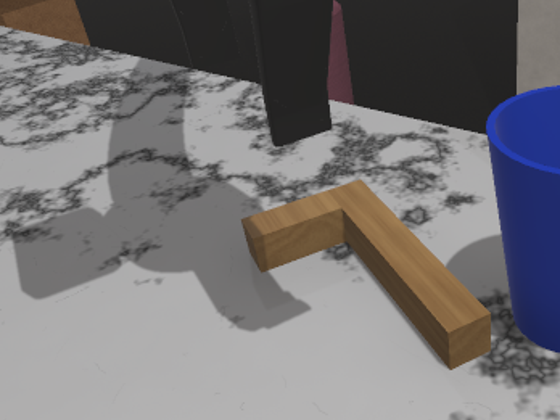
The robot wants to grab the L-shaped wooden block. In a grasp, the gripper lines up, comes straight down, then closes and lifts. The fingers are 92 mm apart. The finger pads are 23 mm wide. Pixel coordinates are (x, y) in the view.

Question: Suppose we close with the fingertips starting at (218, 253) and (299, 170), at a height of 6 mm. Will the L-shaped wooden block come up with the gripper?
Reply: No.
